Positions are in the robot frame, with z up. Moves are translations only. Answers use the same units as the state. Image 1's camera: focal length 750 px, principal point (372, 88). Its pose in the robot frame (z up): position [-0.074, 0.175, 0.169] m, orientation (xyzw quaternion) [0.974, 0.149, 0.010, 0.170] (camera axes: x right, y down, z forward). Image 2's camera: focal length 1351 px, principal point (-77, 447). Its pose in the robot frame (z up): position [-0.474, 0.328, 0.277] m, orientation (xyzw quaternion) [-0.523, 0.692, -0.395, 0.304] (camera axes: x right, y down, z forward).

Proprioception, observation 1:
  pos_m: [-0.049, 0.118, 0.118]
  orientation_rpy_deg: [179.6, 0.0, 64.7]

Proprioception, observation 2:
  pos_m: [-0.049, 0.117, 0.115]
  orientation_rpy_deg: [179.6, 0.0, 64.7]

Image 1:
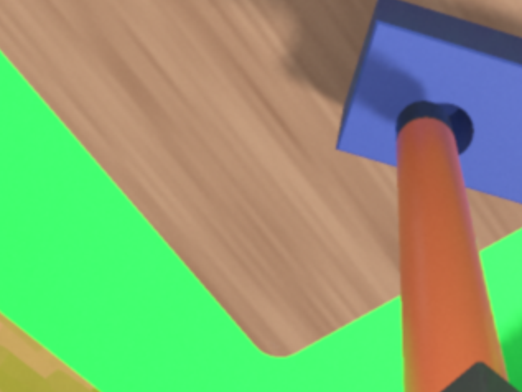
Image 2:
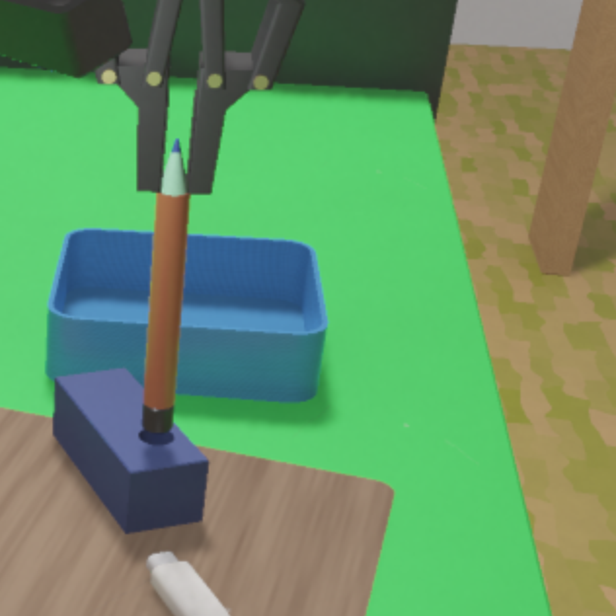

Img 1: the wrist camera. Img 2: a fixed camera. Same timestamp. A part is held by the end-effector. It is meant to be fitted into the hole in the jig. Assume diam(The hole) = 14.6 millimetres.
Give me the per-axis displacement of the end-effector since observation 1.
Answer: [0.000, -0.001, -0.003]
